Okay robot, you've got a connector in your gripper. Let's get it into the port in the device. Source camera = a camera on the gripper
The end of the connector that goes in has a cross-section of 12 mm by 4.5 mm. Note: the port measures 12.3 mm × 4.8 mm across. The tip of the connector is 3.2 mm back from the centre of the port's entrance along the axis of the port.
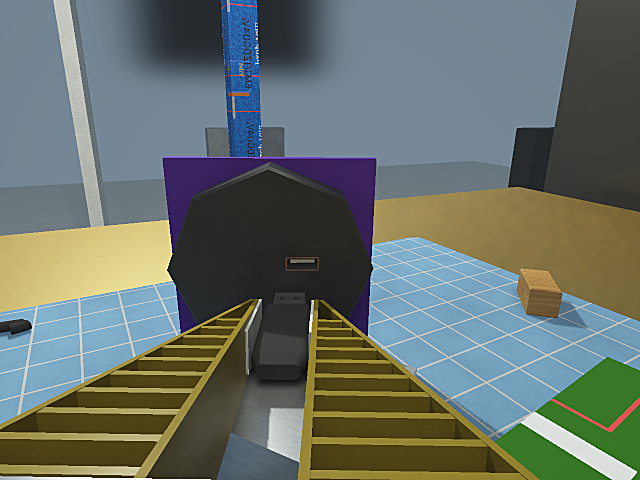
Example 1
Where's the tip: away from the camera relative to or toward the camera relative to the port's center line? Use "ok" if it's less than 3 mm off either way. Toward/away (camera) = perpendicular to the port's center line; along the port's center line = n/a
Away

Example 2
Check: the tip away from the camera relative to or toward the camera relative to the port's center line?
Away

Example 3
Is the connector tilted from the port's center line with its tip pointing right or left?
Right

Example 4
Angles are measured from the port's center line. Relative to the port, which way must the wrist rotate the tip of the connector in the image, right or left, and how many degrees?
Left, 3 degrees

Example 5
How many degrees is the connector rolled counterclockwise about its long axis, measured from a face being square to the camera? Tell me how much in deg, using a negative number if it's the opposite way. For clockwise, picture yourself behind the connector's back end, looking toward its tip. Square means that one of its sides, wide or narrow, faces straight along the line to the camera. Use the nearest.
9

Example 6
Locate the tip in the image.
[290, 297]

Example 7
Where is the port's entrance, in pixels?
[302, 263]

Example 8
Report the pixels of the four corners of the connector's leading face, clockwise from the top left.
[275, 292], [305, 292], [305, 302], [275, 302]

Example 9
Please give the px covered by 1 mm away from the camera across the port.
2.3

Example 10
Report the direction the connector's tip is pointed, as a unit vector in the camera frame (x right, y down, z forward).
[0.00, -0.31, 0.95]

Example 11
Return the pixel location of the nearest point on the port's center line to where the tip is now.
[302, 266]

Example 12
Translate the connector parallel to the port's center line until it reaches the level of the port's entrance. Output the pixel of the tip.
[290, 293]
